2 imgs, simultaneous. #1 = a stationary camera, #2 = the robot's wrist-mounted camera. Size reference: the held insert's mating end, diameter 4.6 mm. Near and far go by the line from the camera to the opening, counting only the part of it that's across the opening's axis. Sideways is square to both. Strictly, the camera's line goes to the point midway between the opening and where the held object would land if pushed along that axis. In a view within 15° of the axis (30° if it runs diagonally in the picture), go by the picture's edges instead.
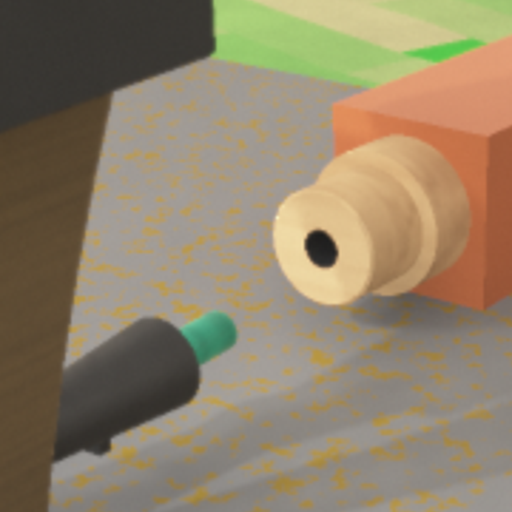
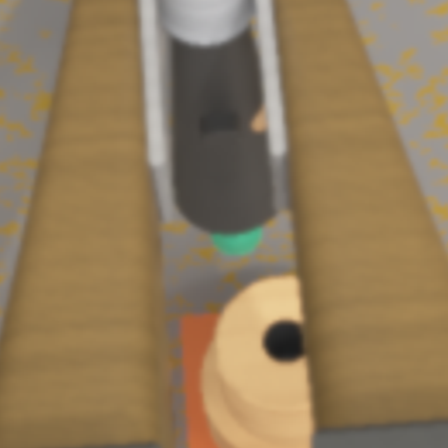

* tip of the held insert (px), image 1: (221, 329)
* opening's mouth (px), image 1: (321, 249)
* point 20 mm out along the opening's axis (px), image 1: (214, 301)
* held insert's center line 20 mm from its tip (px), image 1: (95, 399)
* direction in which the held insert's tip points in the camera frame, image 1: [0.47, -0.33, 0.82]
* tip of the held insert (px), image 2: (236, 234)
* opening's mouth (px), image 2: (286, 341)
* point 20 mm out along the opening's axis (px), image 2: (280, 259)
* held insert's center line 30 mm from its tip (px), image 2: (214, 58)
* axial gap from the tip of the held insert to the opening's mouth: 23.4 mm
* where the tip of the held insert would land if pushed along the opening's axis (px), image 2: (248, 332)
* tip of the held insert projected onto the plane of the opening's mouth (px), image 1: (347, 265)

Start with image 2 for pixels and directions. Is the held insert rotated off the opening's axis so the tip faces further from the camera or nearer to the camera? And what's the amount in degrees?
nearer, 2°

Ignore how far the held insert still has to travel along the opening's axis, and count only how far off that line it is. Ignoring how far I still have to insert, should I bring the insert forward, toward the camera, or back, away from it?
I should bring it forward.

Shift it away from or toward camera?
Toward

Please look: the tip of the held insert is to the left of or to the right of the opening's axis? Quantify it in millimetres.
left, 3.7 mm

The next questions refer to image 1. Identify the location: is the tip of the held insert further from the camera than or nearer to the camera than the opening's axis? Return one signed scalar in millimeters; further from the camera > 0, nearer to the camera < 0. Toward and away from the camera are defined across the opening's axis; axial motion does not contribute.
-2.4

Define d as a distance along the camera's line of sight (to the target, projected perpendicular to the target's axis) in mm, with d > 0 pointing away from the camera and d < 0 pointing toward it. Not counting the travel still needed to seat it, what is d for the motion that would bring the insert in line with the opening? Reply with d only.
2.4

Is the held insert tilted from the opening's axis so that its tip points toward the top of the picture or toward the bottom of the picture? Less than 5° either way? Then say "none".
none
